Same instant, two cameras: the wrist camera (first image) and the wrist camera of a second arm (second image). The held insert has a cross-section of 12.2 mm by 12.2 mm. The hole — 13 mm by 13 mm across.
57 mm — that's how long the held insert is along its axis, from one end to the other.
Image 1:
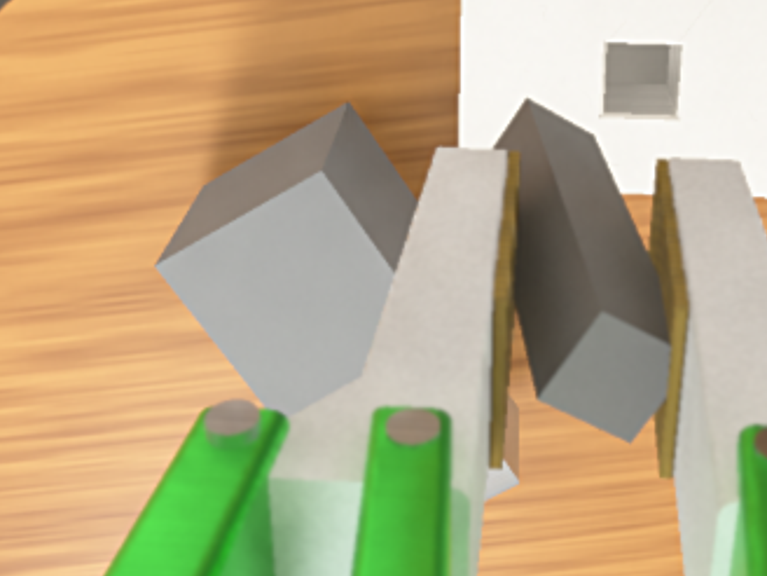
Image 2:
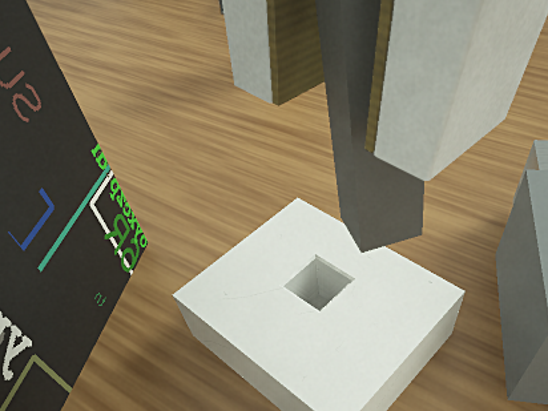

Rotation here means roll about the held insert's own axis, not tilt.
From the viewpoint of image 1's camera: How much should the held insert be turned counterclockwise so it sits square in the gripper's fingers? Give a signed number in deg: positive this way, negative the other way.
31
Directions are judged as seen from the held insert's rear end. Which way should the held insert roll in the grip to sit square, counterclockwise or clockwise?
counterclockwise
